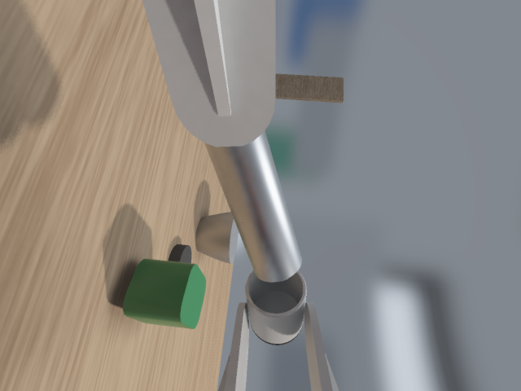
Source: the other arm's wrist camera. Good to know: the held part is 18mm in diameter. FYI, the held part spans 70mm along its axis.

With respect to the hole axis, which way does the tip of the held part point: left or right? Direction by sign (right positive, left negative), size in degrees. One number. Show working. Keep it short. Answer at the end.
Tip at (279, 268)
30 mm back along its center line: (254, 196)
If it were straight, that would be at (278, 205)
The difference has a component of 24.4 px left
At about 3.23 px/mm, that's 24.4 / 3.23 = 7.6 mm
Its rear end leans asin(7.6 / 30) = 15° that way, so its tip points right
Final answer: 15
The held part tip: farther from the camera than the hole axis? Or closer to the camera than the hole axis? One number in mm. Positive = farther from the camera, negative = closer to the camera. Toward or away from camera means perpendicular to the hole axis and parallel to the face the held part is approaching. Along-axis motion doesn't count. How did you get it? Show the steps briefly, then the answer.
Tip at (279, 268), hole at (275, 286)
Gap along the axis ≈ 8.9 mm
Pushed straight in, it lands at (279, 282)
Its miss has a component of 4.2 px farther from the camera
Scale that way ≈ 2.32 px/mm
Offset = 4.2 / 2.32 = 1.8 mm
Final answer: 1.8
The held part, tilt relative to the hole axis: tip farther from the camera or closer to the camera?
closer
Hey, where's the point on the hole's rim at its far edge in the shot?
(275, 263)
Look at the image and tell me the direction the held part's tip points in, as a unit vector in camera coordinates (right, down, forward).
[0.29, 0.89, 0.36]
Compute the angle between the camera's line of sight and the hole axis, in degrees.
32
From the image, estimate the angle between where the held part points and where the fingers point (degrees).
21
